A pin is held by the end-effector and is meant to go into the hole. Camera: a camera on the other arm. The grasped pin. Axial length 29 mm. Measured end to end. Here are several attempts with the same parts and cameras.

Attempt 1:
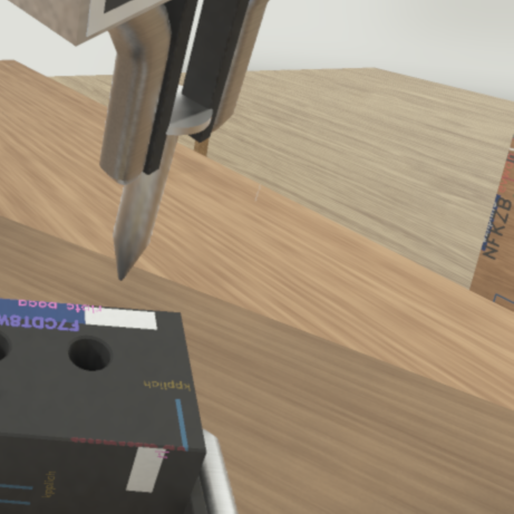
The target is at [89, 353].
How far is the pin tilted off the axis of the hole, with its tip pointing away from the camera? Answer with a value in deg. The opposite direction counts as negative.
-1.7
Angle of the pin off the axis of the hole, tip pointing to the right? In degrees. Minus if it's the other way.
-1.5
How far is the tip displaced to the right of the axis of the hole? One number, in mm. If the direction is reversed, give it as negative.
2.2
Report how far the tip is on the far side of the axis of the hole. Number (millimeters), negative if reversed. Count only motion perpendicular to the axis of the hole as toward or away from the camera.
3.1

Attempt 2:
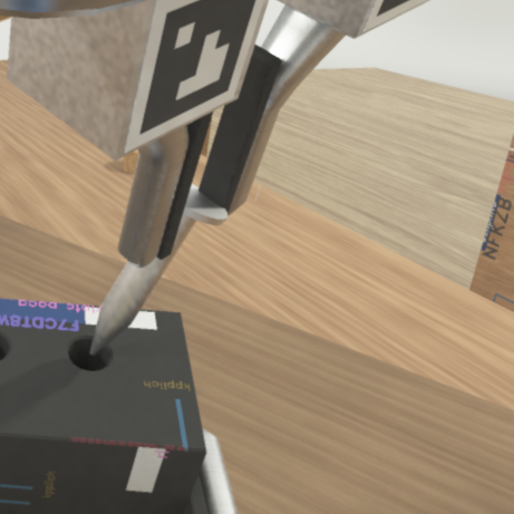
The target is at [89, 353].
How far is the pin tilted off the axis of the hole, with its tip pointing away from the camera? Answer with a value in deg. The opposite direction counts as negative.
-17.2
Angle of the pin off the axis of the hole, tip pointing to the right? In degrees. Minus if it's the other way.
-17.4
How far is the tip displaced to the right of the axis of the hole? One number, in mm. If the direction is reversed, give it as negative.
0.4
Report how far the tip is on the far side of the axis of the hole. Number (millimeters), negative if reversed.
-0.3

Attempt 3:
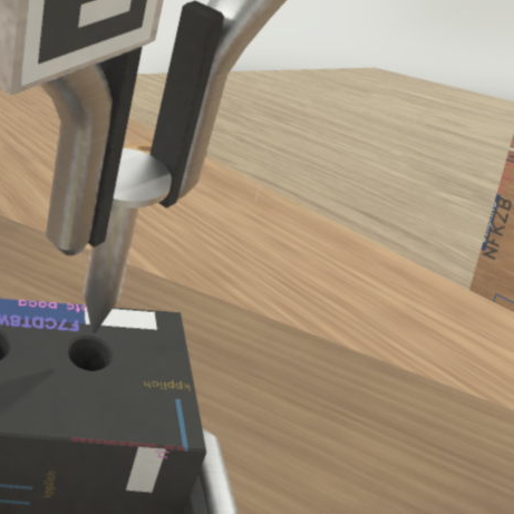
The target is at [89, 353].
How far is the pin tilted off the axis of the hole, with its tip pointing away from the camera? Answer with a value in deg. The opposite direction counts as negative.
0.0
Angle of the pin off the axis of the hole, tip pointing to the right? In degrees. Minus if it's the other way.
0.0
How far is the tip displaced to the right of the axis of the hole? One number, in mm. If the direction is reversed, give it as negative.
0.0
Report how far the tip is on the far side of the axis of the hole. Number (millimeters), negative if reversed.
0.0

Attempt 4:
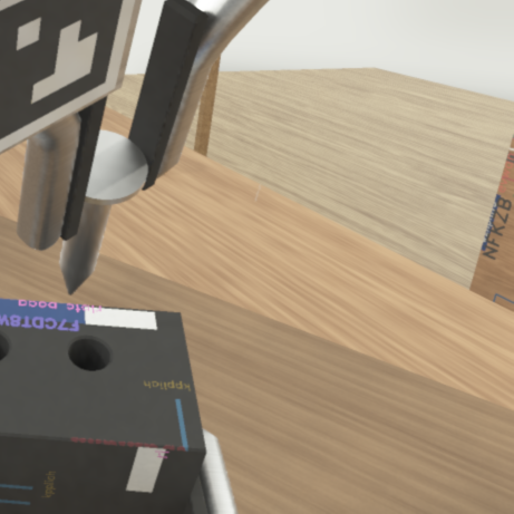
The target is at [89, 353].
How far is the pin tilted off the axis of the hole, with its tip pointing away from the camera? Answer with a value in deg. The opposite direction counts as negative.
12.4
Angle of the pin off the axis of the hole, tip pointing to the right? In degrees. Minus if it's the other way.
-2.4
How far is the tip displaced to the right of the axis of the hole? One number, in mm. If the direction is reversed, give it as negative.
-4.3
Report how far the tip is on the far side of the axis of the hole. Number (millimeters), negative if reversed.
3.4

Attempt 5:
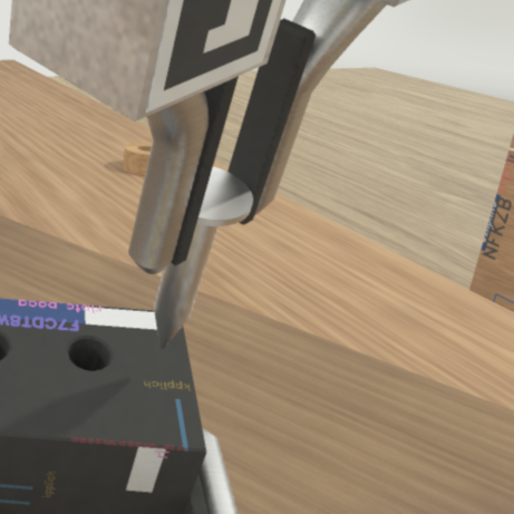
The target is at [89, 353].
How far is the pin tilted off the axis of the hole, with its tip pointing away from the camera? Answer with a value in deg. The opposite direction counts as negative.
0.0
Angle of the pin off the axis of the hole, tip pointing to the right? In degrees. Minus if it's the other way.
0.0
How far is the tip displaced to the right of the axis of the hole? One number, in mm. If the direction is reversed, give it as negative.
9.9

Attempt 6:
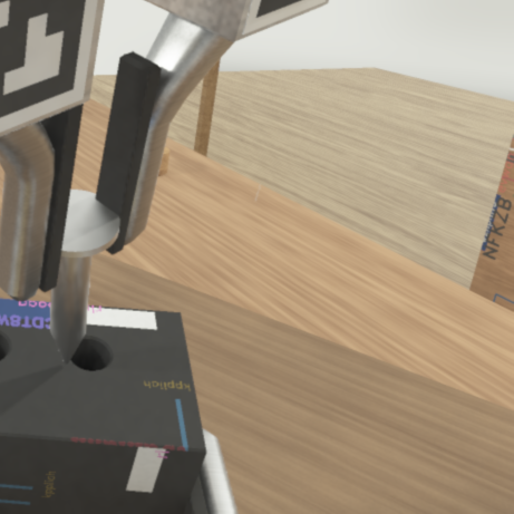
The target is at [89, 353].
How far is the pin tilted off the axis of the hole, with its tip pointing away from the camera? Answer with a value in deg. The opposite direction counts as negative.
4.5
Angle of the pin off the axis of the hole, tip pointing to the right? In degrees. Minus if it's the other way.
4.1
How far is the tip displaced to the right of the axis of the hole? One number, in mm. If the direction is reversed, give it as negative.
-3.1
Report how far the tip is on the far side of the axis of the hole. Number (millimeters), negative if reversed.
-3.2

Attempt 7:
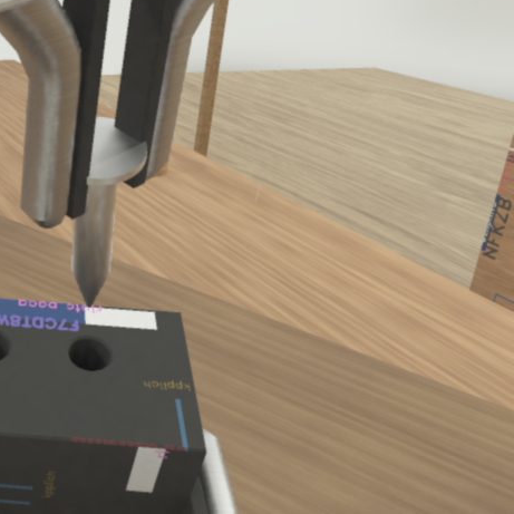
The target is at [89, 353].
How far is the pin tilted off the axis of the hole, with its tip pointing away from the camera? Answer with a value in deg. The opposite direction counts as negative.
6.2
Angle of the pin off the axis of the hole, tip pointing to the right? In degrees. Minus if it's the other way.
4.8
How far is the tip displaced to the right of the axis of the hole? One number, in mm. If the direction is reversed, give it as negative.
-1.4
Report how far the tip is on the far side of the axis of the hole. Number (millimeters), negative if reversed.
-1.5
